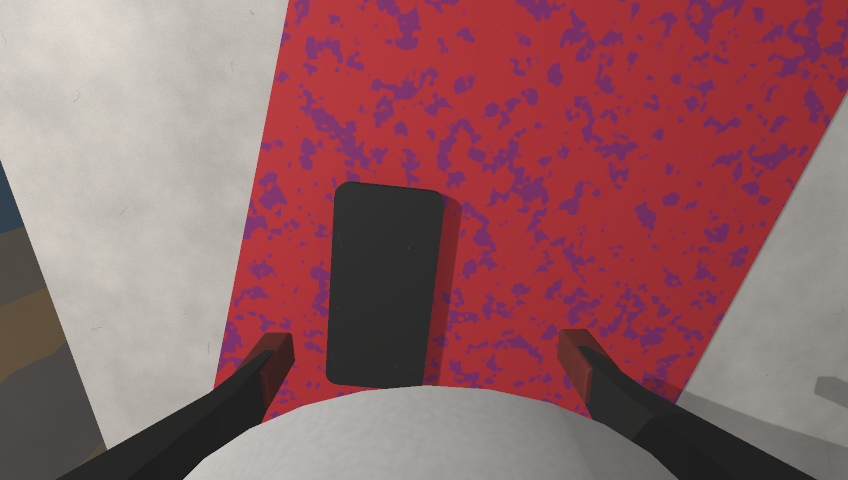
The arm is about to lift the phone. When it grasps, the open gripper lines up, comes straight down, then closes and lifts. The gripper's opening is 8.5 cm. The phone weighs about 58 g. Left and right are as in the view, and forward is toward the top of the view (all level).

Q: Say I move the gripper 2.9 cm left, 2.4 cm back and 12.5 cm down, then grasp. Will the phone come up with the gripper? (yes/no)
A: yes

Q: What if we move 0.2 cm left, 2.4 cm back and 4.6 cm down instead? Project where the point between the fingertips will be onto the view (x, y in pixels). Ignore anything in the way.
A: (420, 340)

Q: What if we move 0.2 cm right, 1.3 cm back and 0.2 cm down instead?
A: (431, 376)
